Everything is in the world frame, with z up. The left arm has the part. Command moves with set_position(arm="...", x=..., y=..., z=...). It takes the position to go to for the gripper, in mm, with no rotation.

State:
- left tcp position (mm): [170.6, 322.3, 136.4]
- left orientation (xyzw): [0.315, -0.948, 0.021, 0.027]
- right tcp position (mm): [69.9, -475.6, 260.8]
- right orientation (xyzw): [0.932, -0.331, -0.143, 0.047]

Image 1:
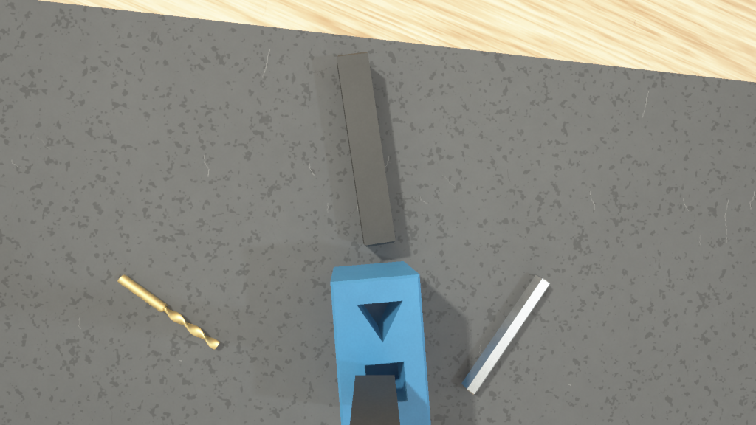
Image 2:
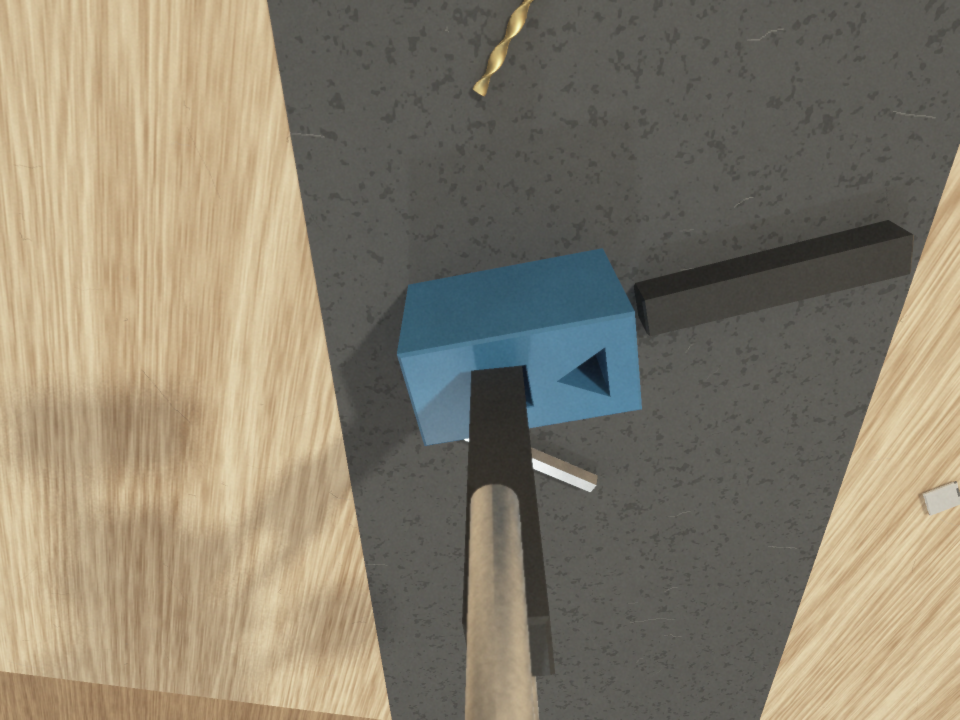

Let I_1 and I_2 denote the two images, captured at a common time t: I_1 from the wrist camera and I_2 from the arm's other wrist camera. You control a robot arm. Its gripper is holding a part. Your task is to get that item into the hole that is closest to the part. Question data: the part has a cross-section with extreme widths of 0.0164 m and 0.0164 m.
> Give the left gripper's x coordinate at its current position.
170.6 mm
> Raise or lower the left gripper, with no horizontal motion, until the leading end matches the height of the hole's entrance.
set_position(arm="left", x=170.6, y=322.3, z=130.2)
